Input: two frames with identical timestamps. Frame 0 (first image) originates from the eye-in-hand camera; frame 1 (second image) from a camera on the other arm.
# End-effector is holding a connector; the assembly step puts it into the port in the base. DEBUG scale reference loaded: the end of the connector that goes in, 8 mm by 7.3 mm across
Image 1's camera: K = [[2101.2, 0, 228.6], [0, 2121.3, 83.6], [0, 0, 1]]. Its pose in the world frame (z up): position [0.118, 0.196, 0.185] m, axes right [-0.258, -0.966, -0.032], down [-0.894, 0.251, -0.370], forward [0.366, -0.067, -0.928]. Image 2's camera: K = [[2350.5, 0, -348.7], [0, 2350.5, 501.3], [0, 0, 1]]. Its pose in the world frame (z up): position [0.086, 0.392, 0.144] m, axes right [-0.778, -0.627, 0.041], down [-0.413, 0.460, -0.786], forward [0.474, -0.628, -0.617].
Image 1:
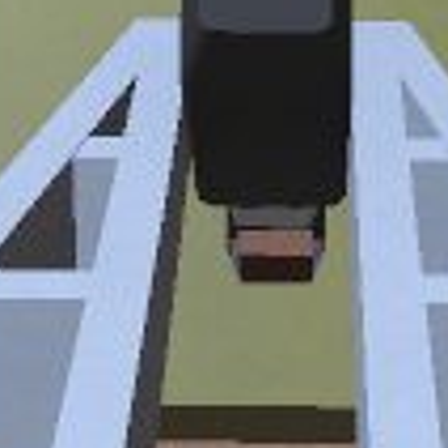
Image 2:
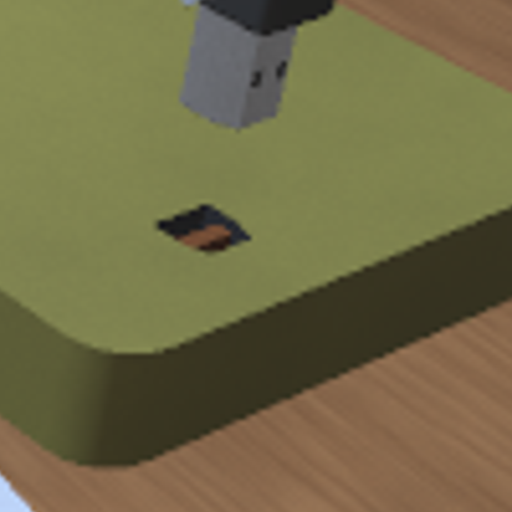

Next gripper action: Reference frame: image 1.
It's lined up and straight, so slide it straight in.
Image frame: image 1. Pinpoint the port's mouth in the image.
[275, 239]
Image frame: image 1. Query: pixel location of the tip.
[273, 183]
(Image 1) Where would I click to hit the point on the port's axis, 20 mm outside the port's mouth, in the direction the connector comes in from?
[272, 159]
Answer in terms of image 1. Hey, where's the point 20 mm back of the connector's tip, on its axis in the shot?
[270, 88]
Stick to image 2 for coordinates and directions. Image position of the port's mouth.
[205, 230]
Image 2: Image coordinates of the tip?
[231, 109]
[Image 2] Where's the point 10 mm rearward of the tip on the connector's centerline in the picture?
[250, 21]
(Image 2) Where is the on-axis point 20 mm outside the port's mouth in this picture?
[242, 61]
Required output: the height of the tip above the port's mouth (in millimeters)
14.5
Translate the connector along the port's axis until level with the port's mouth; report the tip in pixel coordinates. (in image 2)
[205, 230]
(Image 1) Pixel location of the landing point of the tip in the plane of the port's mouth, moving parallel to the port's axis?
[275, 239]
